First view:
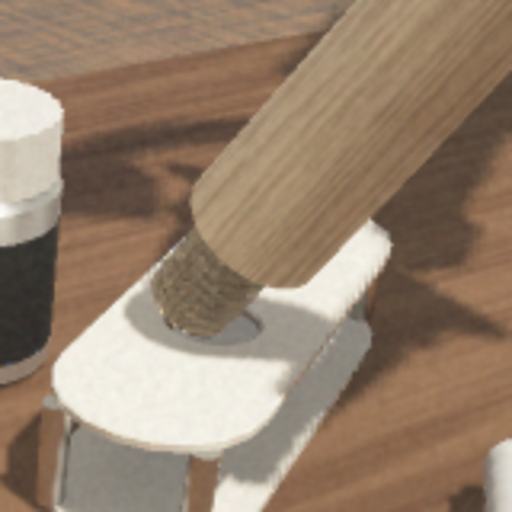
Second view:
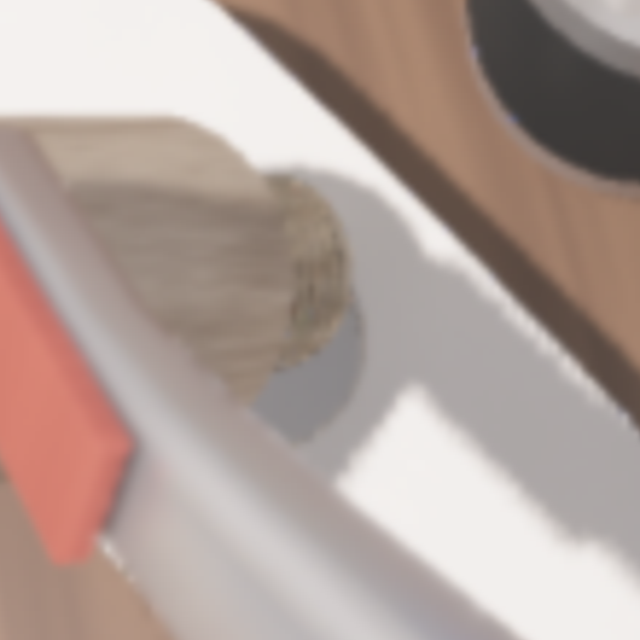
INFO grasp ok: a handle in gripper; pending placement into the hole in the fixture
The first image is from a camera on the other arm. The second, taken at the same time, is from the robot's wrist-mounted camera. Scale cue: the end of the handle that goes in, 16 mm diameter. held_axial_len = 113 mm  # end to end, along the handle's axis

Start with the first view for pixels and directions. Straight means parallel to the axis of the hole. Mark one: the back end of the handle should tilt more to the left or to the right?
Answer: left
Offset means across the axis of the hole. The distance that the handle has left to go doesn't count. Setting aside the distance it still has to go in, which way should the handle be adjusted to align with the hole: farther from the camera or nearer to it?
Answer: Farther
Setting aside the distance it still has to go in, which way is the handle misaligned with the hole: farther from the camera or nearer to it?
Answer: Nearer
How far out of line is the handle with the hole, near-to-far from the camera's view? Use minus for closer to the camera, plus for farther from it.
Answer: -2 mm
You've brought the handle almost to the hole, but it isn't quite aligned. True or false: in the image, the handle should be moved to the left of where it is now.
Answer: False
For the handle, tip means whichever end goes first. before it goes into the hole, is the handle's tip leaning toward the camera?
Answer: no
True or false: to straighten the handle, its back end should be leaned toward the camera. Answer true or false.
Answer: false
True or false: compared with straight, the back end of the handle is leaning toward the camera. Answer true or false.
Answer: true
